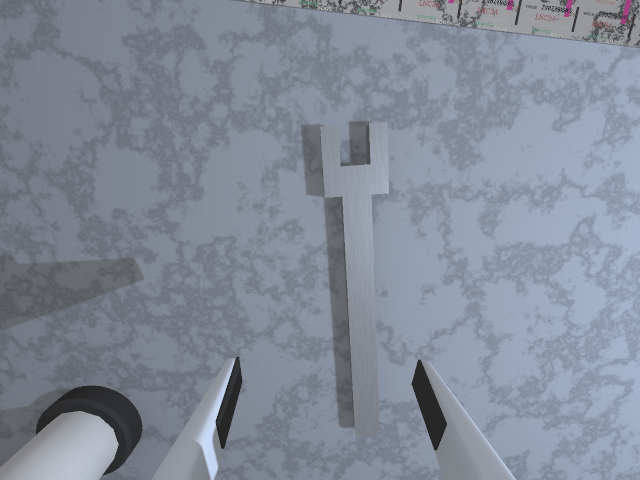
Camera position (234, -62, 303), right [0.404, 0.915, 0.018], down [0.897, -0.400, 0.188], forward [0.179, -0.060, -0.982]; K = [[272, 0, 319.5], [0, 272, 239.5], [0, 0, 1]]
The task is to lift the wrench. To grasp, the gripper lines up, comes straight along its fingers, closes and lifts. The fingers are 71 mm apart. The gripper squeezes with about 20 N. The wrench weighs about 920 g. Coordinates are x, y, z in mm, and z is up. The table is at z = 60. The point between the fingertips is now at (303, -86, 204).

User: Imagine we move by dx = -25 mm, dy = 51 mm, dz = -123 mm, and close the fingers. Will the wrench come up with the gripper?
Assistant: No.
